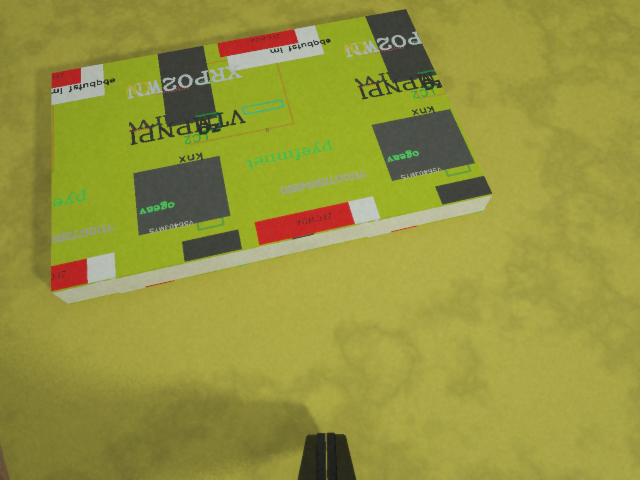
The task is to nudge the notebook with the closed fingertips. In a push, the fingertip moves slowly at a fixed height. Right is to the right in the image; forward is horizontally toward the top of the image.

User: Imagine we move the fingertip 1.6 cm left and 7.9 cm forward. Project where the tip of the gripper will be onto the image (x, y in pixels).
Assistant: [272, 172]

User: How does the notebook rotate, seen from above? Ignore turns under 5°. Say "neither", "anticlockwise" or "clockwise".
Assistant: neither

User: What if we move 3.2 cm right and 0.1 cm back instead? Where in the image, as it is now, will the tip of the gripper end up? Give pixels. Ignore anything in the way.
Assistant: [461, 449]

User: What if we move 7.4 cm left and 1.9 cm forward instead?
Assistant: [43, 365]

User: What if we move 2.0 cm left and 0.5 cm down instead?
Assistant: [245, 445]
